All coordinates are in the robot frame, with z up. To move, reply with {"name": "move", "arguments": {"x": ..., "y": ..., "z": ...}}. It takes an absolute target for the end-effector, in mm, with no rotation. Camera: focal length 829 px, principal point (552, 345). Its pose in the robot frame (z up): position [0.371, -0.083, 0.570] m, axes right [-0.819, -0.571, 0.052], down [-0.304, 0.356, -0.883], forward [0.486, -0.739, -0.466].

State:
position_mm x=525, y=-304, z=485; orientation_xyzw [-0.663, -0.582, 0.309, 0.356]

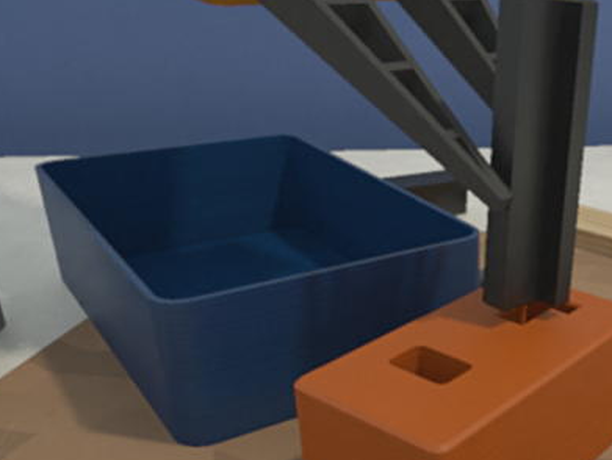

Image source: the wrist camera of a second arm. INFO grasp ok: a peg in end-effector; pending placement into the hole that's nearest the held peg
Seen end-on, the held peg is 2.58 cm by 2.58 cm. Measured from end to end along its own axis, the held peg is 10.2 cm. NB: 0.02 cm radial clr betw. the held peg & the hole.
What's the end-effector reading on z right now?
485 mm
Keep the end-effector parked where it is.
{"name": "move", "arguments": {"x": 525, "y": -304, "z": 485}}
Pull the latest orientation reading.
[-0.663, -0.582, 0.309, 0.356]
